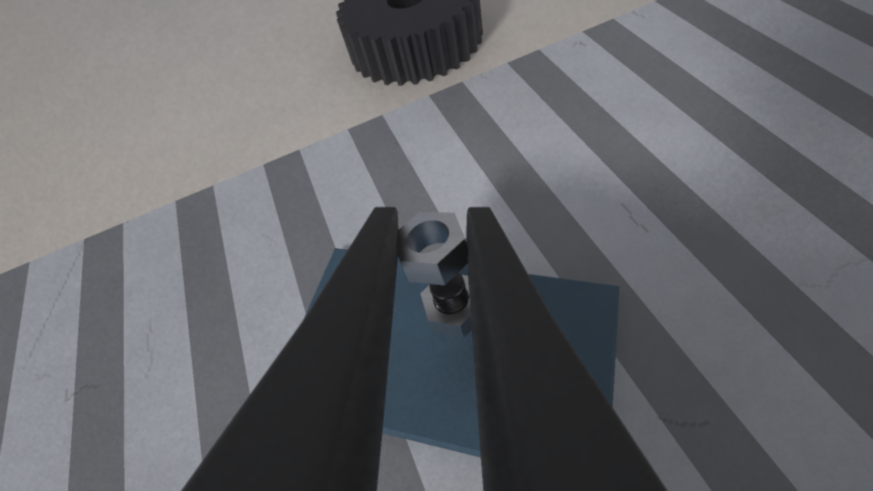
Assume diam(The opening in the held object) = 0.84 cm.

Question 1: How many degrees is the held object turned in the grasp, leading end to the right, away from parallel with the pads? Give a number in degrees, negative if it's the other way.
14

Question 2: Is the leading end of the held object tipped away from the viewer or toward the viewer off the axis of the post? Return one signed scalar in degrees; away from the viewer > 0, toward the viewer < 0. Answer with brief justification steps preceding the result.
If it were straight, the held object would be seen about 34° from end-on
It's seen about 42° from end-on
Its top leans 42 - 34 = 8° away from the viewer, so its leading end points toward the viewer
Answer: -8
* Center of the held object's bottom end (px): (436, 258)
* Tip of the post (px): (446, 283)
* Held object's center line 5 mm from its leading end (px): (430, 242)
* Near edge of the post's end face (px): (451, 297)
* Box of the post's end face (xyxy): [429, 268, 464, 298]
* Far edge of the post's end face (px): (442, 269)
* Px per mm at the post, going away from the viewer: 4.0
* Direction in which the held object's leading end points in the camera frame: [0.24, 0.65, 0.72]
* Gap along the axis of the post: 9.7 mm
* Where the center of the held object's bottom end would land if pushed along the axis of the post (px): (443, 282)
